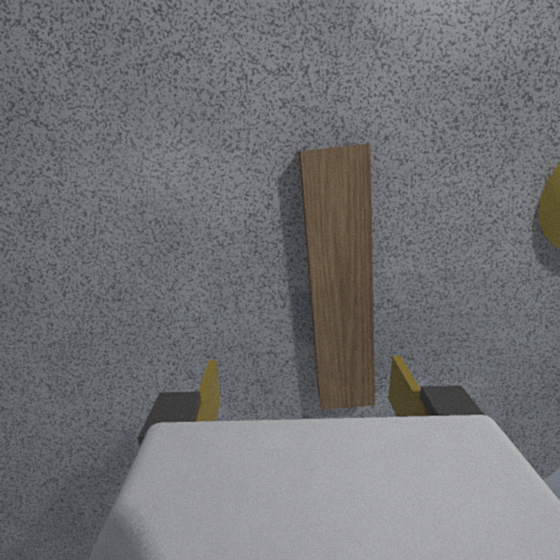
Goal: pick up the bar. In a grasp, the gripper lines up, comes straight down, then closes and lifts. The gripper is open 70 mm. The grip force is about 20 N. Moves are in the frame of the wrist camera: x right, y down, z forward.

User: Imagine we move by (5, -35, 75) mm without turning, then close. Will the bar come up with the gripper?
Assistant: No

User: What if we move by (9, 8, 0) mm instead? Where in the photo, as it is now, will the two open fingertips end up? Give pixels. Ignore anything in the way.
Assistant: (240, 399) and (411, 395)

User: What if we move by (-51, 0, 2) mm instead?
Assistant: (96, 379) and (265, 375)

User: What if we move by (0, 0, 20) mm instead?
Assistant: (226, 368) and (376, 364)

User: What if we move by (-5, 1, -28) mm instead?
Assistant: (188, 407) and (399, 402)

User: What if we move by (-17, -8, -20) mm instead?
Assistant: (159, 374) and (358, 369)

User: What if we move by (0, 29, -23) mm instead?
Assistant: (207, 481) and (409, 476)

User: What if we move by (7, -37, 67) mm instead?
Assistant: (250, 286) and (367, 284)
